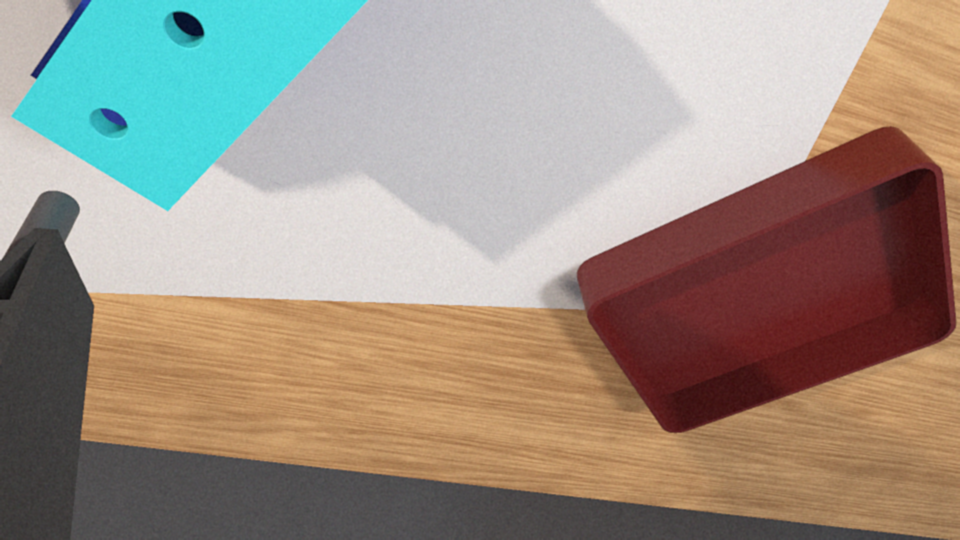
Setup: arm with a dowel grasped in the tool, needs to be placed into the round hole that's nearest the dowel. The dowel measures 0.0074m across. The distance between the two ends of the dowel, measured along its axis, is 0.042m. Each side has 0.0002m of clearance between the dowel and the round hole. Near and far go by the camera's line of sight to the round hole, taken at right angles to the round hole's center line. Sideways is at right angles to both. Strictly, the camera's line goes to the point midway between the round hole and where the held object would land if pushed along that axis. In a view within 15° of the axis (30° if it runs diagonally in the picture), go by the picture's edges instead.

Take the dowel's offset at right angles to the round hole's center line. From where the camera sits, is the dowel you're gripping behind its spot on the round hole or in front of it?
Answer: Behind
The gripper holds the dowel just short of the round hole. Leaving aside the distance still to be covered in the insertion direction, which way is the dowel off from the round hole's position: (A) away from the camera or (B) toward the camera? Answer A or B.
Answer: A
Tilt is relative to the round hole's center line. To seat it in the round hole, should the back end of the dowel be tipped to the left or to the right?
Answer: left
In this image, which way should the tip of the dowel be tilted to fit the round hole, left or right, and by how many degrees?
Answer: Right, 3 degrees
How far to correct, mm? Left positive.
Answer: 0.7 mm
